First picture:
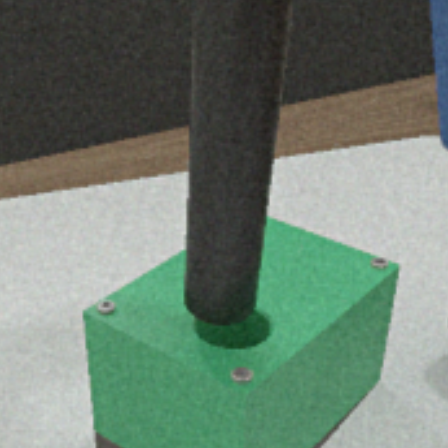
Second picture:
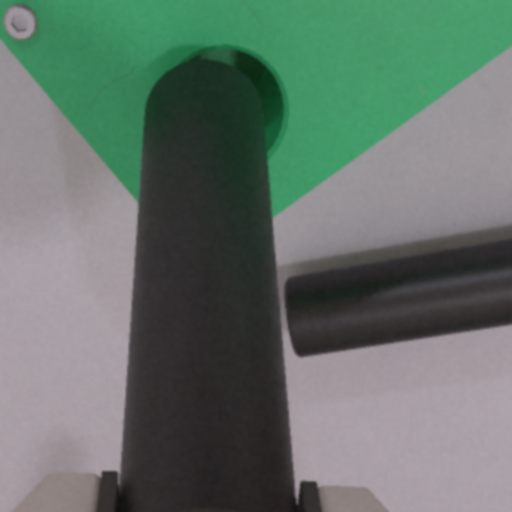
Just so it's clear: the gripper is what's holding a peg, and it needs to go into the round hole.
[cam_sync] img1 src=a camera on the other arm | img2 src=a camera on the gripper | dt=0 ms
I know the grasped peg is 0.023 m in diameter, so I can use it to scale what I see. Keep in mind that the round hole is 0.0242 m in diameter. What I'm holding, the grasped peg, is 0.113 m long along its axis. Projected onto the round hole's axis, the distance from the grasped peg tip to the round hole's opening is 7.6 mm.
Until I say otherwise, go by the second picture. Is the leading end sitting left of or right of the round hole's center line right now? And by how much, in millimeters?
Left, 4 mm
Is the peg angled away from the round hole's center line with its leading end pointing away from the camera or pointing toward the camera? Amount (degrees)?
Toward, 9.2°
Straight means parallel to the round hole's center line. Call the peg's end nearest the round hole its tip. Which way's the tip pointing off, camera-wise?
Toward the camera.
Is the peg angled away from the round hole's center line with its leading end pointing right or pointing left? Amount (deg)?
Right, 0.6°
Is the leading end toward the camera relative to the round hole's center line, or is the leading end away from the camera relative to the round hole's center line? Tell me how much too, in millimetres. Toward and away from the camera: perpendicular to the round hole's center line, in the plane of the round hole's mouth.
Toward, 2 mm
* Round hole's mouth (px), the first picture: (233, 324)
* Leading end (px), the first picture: (219, 302)
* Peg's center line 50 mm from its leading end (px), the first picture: (230, 165)
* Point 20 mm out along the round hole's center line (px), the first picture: (235, 270)
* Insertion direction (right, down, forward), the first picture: [0.01, 0.80, 0.60]
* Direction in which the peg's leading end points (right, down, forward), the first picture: [-0.02, 0.70, 0.71]
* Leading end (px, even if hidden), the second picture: (204, 116)
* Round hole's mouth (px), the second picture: (223, 114)
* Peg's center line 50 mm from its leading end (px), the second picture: (205, 270)
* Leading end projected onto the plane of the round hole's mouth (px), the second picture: (203, 103)
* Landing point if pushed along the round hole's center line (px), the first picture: (219, 322)
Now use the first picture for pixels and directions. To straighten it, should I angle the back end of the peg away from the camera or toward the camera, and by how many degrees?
Away from the camera, 8.9 degrees
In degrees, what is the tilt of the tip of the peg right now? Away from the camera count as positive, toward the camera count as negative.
+8.9°
